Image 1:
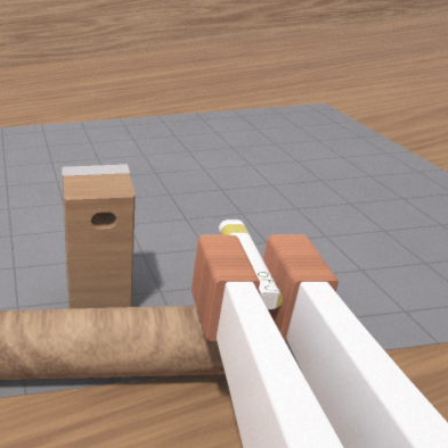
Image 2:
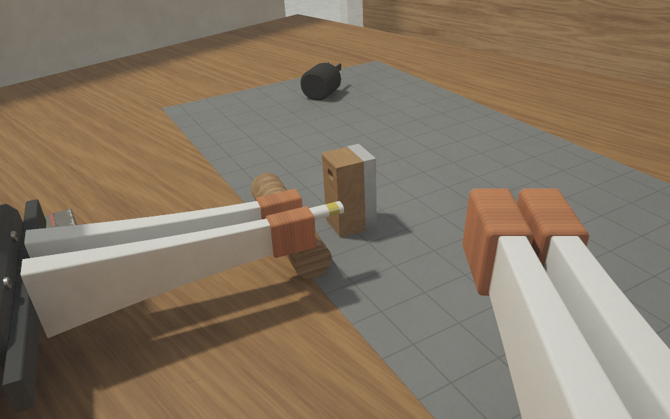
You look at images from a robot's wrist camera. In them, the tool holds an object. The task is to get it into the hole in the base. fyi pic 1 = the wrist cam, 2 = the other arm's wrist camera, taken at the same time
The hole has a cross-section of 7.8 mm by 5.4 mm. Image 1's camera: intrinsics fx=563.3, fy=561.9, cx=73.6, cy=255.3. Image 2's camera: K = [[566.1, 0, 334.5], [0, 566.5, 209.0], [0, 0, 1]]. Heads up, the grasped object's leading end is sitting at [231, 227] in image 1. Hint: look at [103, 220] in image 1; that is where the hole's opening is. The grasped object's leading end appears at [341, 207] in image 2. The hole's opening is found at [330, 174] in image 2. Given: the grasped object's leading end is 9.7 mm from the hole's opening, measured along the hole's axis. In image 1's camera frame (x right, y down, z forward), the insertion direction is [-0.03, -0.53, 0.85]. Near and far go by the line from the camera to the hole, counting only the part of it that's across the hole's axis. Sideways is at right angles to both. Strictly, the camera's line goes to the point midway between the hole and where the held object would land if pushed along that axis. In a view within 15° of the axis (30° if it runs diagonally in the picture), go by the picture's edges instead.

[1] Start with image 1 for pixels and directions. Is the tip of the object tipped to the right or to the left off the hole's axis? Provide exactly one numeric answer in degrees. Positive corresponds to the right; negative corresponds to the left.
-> +1.8

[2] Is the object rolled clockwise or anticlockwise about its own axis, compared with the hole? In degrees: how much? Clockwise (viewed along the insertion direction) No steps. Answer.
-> 1.8 degrees clockwise
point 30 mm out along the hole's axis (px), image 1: [112, 274]
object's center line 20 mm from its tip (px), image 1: [249, 264]
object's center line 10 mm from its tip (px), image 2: [322, 211]
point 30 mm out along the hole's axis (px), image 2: [279, 186]
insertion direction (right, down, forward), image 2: [0.92, -0.24, 0.32]
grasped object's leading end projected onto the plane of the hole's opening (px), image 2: [358, 202]
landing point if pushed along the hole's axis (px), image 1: [222, 212]

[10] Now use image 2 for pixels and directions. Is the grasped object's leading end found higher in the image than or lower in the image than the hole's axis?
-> lower

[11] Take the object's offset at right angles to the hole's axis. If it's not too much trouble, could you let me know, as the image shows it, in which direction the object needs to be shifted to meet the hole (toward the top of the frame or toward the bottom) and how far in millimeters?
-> Toward the top of the frame, 18 mm
